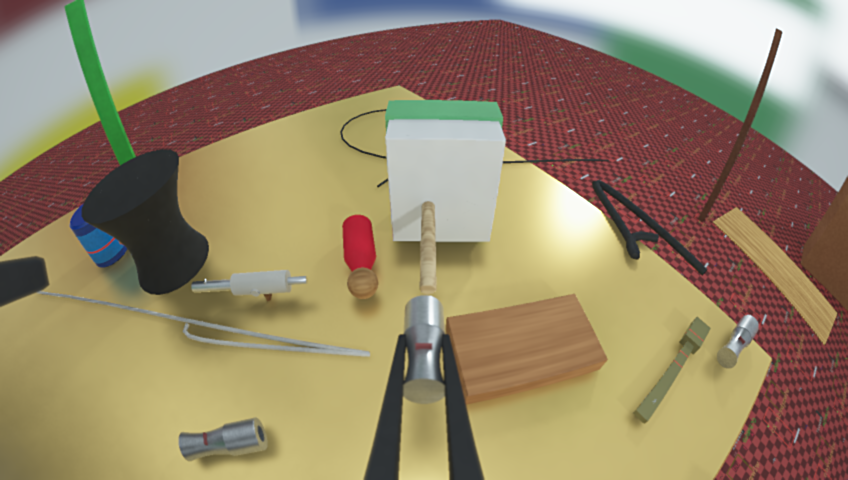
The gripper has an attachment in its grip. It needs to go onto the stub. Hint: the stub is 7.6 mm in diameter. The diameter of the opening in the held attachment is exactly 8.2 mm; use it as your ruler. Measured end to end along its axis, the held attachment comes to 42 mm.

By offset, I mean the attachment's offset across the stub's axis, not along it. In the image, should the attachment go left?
No
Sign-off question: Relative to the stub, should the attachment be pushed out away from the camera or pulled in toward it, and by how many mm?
Out away from the camera, 3.1 mm
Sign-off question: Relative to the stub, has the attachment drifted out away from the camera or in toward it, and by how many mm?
In toward the camera, 3.1 mm
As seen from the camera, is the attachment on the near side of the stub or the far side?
near
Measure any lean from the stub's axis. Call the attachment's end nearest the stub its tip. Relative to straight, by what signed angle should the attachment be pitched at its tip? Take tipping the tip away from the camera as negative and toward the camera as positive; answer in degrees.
+13°
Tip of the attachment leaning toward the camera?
No
